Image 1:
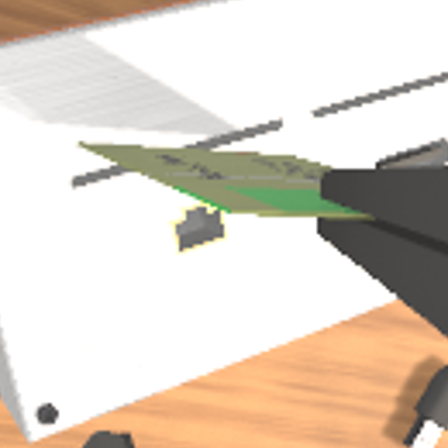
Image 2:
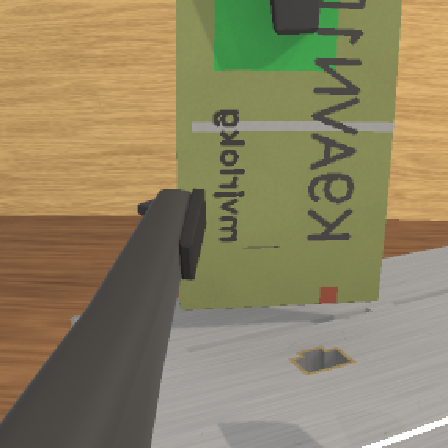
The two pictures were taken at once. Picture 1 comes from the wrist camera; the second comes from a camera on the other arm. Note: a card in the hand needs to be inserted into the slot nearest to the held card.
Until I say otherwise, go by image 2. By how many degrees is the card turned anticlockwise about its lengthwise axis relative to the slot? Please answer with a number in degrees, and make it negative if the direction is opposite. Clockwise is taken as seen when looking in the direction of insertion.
-18
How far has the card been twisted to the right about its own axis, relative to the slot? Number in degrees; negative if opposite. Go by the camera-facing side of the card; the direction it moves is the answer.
-18
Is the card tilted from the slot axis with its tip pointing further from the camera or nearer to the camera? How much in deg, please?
2° further
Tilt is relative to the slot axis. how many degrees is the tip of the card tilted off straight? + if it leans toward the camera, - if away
-2°
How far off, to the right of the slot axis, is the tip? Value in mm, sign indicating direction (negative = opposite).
-1.0
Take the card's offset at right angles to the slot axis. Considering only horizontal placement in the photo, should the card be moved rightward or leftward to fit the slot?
It should be moved rightward.
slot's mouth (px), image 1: (182, 151)
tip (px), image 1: (189, 150)
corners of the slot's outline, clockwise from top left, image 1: (69, 177), (282, 117), (284, 128), (72, 189)
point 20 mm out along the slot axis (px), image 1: (213, 159)
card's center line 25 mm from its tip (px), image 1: (231, 164)
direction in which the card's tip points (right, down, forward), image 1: [-0.46, -0.11, 0.88]
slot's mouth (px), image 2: (284, 328)
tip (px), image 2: (280, 305)
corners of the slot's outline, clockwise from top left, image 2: (185, 347), (367, 307), (372, 311), (189, 352)
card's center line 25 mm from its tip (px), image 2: (284, 216)
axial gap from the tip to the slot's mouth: 6.6 mm
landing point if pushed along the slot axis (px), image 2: (280, 327)
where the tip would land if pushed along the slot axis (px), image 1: (179, 147)
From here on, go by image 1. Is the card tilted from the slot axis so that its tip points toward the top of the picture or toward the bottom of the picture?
up
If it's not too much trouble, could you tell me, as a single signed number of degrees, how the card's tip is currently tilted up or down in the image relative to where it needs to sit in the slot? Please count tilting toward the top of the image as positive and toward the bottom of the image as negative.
+2°
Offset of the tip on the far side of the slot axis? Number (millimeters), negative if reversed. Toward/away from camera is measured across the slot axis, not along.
-1.0
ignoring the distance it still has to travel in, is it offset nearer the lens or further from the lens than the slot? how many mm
nearer the lens, 1.0 mm
